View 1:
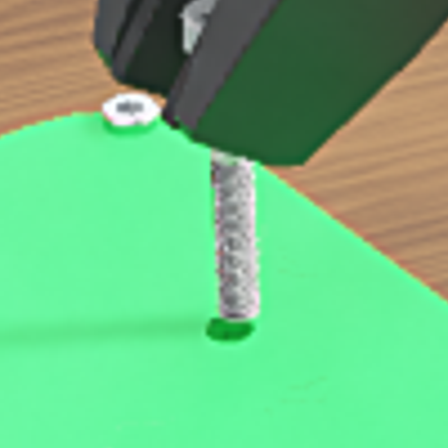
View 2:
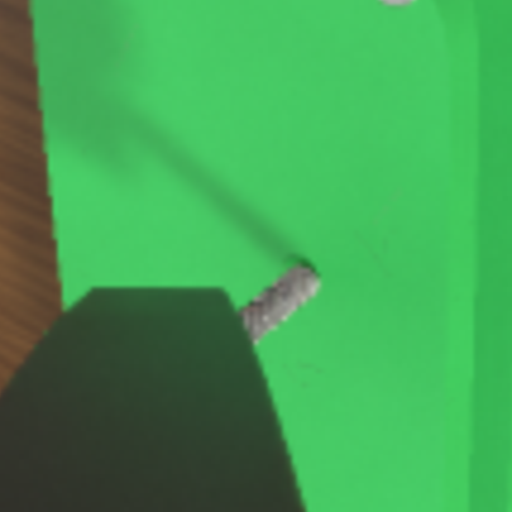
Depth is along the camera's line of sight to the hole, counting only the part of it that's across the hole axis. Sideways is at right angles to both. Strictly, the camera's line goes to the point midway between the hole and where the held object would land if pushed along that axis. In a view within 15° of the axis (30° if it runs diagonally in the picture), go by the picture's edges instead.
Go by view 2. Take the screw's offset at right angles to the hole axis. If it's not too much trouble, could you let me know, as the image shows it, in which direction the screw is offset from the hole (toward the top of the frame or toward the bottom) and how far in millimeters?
Toward the bottom of the frame, 0.8 mm
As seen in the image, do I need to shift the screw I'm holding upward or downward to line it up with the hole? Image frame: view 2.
upward
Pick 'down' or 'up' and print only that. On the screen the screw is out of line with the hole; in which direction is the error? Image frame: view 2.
down
